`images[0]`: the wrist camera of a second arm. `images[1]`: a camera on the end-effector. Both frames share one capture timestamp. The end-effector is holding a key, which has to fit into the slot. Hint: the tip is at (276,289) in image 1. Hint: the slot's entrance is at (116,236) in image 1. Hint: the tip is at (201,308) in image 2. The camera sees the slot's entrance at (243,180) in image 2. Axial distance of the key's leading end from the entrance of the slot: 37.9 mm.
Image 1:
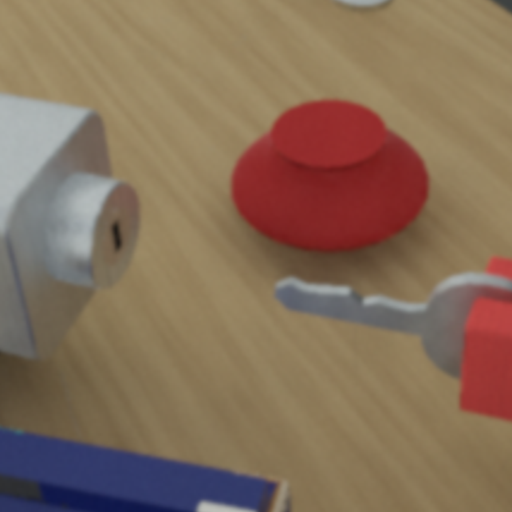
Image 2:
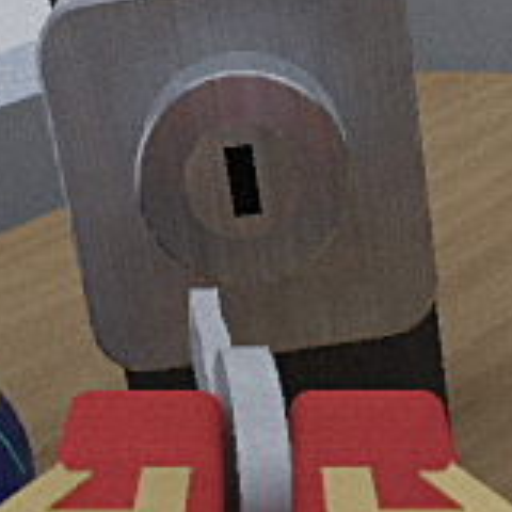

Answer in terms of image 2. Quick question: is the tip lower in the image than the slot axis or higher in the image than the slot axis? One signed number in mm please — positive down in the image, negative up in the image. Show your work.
Tip at (201,308), slot at (243,180)
Gap along the axis ≈ 37.9 mm
Pushed straight in, it lands at (209,199)
Its miss has a component of 18.4 px down in the image
Scale that way ≈ 8.99 px/mm
Offset = 18.4 / 8.99 = 2.0 mm
Answer: +2.0
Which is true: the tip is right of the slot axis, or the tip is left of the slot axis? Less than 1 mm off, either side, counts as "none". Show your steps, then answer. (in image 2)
Tip at (201,308), slot at (243,180)
Gap along the axis ≈ 37.9 mm
Pushed straight in, it lands at (209,199)
Its miss has a component of 33.7 px left
Scale that way ≈ 9.08 px/mm
Offset = 33.7 / 9.08 = 3.7 mm
Answer: Left
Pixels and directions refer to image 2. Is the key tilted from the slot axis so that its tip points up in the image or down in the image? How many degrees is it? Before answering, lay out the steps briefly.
Tip at (201,308)
30 mm back along its center line: (233,451)
If it were straight, that would be at (192,434)
The difference has a component of 18.2 px down in the image
At about 12.11 px/mm, that's 18.2 / 12.11 = 1.5 mm
Its back end leans asin(1.5 / 30) = 3° that way, so its tip points up in the image
Answer: Up, 3°
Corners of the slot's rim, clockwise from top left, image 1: (117,217), (122,245), (115,254), (111,226)
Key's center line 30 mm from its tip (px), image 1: (422,318)
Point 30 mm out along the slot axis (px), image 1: (246,264)
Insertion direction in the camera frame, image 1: [-0.94, -0.17, 0.31]
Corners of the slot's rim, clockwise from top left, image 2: (223,148), (251,143), (262,213), (235,217)
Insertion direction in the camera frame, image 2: [0.00, -0.45, 0.89]
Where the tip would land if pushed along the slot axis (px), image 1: (109,252)
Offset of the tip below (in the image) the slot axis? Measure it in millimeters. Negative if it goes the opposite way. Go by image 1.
+3.8
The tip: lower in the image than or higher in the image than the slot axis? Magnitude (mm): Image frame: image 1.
Lower, 3.8 mm
